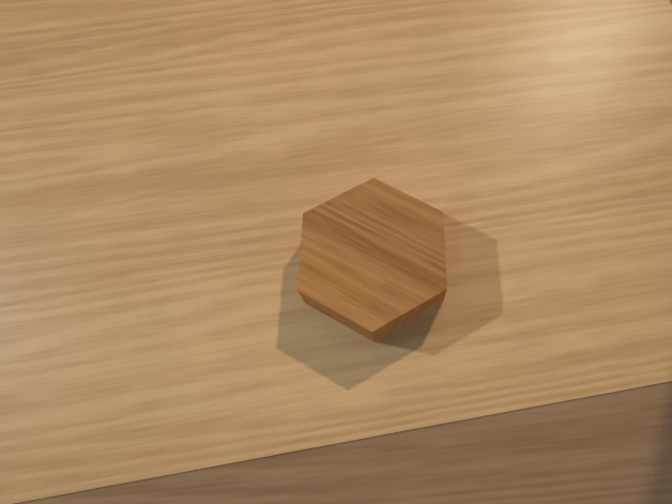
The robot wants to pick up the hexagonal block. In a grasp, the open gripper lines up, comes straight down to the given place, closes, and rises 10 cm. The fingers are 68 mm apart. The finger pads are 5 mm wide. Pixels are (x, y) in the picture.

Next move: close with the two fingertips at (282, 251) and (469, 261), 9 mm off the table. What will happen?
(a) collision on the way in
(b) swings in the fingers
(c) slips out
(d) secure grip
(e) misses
d
